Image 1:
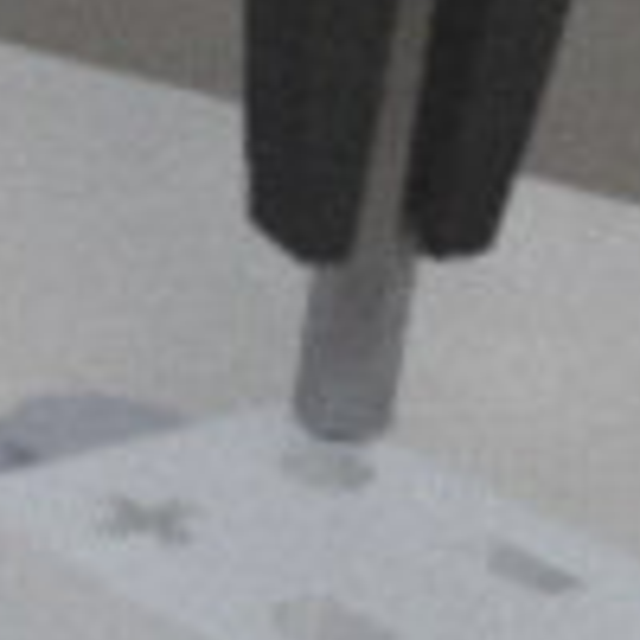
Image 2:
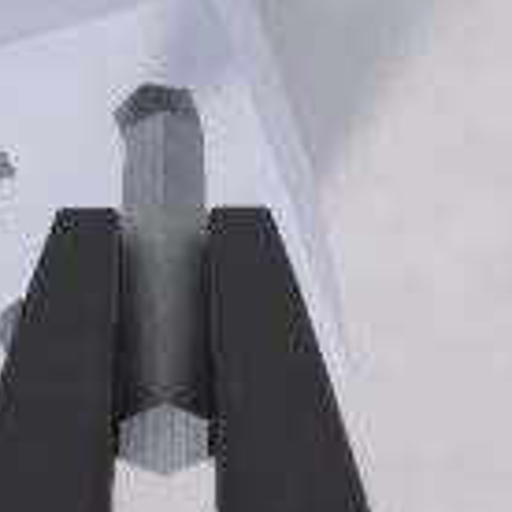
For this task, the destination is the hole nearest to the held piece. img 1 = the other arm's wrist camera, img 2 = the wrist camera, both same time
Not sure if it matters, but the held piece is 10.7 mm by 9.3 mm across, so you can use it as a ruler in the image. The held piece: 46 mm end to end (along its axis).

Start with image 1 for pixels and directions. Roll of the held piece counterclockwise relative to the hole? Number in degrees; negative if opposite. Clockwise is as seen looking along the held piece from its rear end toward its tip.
-19.0
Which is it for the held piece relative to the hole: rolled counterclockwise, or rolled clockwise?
Clockwise
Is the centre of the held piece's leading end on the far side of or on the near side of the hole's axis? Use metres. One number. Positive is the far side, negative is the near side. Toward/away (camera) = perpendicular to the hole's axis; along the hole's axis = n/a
0.0001
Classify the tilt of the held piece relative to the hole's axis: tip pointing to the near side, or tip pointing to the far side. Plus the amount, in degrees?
0.0°
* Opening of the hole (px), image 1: (326,469)
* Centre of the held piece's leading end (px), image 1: (340,428)
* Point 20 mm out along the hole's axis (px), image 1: (353,288)
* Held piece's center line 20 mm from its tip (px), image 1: (367,243)
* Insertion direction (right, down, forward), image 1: [-0.10, 0.83, 0.54]
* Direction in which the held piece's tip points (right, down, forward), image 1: [-0.10, 0.83, 0.54]
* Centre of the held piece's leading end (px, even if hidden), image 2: (164,144)
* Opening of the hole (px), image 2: (157,120)
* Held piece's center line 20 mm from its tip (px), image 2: (164,249)
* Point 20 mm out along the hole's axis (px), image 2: (157,219)
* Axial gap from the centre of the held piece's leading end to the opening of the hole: 0.0048 m
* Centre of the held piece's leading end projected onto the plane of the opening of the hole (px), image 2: (164,122)
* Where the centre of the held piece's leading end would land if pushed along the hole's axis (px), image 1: (334,470)
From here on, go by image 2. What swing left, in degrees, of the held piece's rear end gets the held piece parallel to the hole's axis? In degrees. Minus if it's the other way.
0.0
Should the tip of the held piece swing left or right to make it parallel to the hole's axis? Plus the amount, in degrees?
0.0°
